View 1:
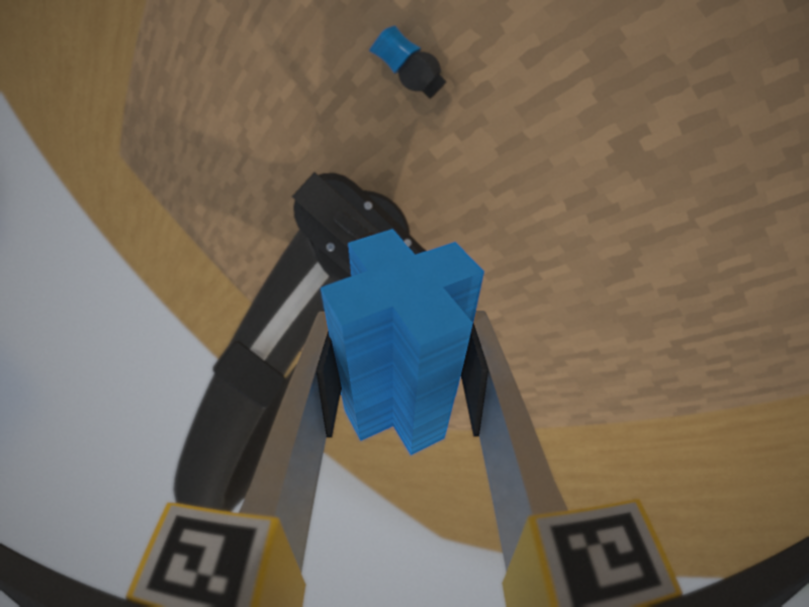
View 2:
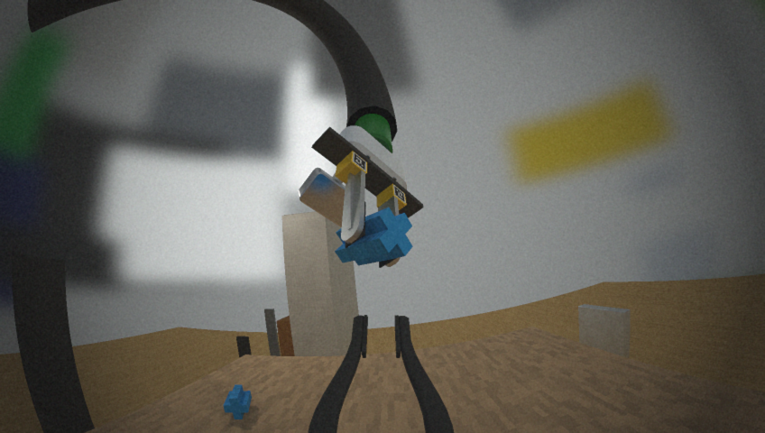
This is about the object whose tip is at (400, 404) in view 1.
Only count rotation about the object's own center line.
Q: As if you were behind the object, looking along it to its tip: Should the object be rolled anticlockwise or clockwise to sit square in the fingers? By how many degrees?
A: 28° clockwise

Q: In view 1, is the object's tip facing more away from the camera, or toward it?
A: away

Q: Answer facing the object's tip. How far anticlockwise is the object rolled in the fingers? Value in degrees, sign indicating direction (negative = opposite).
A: -28

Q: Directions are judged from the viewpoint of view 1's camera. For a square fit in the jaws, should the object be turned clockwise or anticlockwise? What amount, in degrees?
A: 28° clockwise
